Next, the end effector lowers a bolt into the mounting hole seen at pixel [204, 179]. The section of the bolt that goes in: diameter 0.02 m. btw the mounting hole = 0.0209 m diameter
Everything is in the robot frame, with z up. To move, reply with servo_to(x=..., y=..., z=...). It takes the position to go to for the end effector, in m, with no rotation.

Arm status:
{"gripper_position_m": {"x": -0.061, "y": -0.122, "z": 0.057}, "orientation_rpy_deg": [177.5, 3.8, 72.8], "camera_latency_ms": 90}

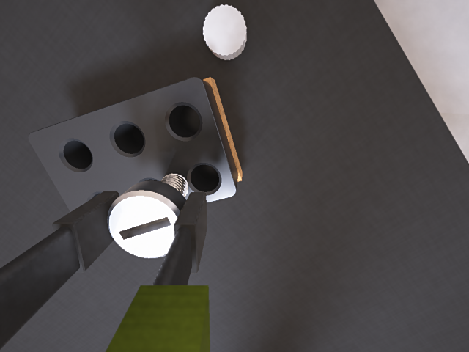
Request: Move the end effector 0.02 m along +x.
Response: servo_to(x=-0.041, y=-0.122, z=0.057)

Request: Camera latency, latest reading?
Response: 90 ms
